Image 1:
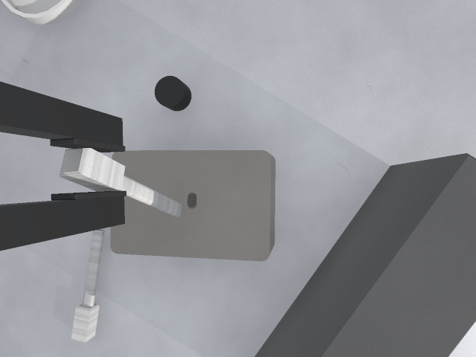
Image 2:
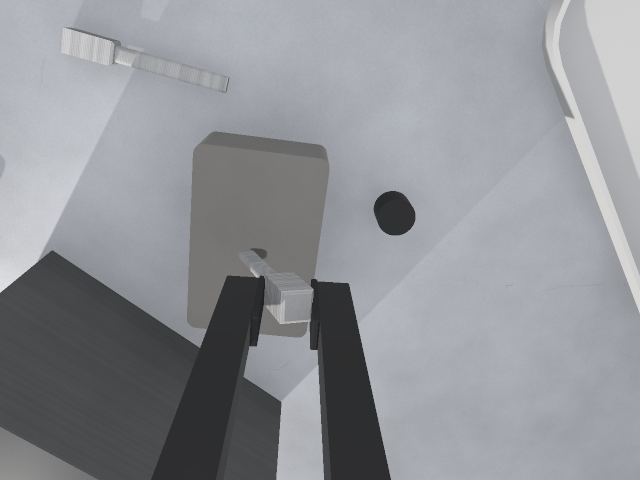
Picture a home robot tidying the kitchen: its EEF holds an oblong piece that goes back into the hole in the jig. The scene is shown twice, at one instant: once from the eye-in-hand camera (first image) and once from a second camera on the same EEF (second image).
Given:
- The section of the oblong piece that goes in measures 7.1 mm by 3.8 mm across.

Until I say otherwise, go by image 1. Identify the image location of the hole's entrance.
(191,200)
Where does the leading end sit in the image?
(177,209)
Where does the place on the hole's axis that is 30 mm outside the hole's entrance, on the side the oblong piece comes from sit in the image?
(171,204)
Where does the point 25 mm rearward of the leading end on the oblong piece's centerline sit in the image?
(148,196)
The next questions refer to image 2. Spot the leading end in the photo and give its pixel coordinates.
(246,254)
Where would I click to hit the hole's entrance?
(257,254)
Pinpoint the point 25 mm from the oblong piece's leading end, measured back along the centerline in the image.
(261,269)
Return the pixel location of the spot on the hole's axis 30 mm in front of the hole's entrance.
(250,285)
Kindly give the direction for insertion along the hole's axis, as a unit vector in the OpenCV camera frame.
[-0.03, -0.37, 0.93]
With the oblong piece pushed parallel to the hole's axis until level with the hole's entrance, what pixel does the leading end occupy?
(249,244)
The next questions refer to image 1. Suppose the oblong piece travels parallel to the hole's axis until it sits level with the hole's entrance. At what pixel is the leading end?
(184,208)
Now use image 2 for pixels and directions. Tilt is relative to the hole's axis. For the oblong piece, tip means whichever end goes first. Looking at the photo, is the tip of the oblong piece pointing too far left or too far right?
It's pointing too far left.
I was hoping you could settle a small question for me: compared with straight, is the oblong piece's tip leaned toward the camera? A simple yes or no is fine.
No
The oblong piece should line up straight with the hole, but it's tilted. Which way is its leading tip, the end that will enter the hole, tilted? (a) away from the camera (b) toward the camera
a
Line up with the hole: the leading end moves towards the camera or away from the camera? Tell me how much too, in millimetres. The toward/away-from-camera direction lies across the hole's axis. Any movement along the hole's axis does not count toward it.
3.3 mm away
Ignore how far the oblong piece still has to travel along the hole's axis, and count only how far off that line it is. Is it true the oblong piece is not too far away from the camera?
Yes
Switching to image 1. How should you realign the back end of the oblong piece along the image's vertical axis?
Tilt it down
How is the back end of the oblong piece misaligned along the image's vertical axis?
Tilted up
